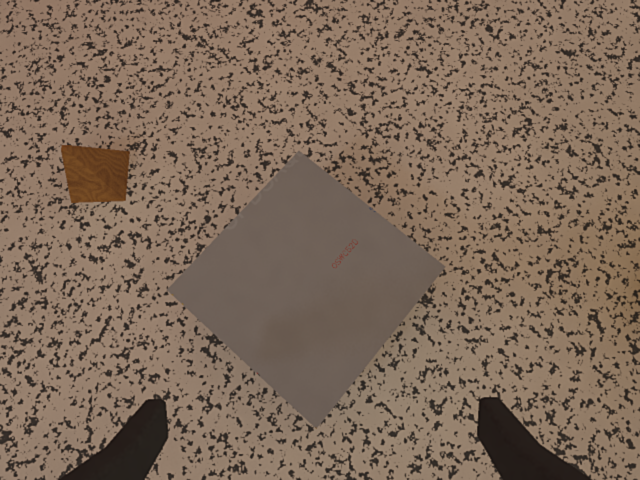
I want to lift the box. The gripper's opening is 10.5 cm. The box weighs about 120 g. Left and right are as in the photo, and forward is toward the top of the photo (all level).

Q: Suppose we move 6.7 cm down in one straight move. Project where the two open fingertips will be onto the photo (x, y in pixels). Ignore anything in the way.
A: (215, 398) and (429, 397)

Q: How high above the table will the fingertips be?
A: 3.2 cm

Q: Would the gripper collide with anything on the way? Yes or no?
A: No

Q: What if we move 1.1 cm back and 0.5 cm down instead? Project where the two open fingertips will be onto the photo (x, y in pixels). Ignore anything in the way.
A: (169, 452) and (475, 450)

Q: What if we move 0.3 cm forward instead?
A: (168, 409) and (476, 407)
